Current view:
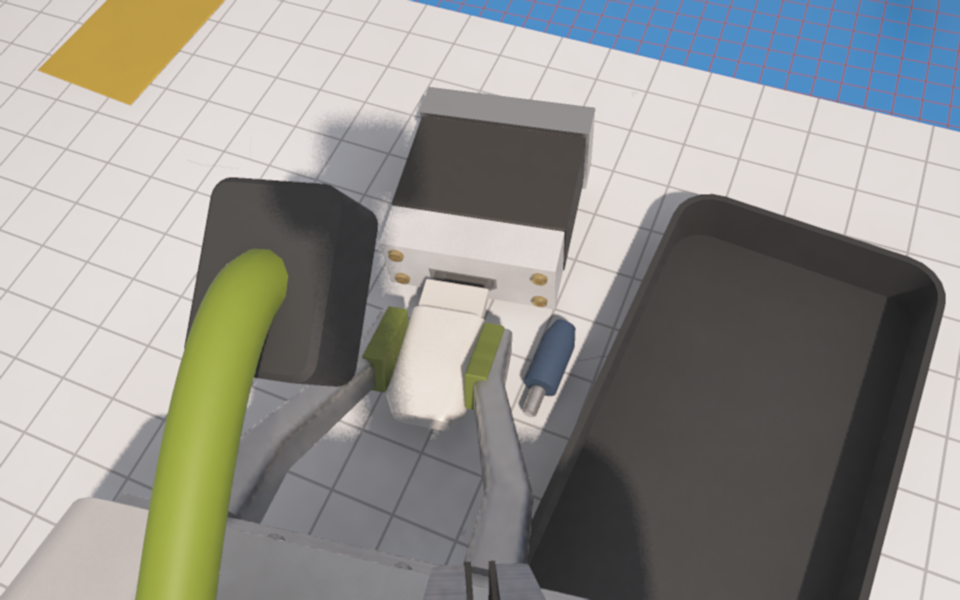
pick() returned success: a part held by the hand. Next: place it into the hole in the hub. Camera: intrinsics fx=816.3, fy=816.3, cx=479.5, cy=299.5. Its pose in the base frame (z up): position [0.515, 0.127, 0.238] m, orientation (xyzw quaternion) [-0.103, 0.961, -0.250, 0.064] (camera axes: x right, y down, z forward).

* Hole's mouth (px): (463, 280)
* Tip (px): (458, 289)
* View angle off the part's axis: 62°
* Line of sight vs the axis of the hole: 61°
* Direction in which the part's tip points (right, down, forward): [0.23, -0.85, 0.47]
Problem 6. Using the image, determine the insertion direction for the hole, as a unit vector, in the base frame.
[0.00, -1.00, 0.00]
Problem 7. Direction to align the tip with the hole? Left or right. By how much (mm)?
Right, 0.8 mm
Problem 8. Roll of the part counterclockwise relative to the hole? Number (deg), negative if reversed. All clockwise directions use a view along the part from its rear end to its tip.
1
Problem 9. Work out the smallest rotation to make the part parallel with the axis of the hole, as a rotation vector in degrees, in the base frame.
[0, 0, 0]
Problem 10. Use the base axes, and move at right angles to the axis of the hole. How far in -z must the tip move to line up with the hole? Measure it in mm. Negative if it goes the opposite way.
2.6
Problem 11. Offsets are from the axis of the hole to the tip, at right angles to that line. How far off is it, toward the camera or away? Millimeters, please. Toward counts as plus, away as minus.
+2.5 mm
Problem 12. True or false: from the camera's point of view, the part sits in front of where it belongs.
True
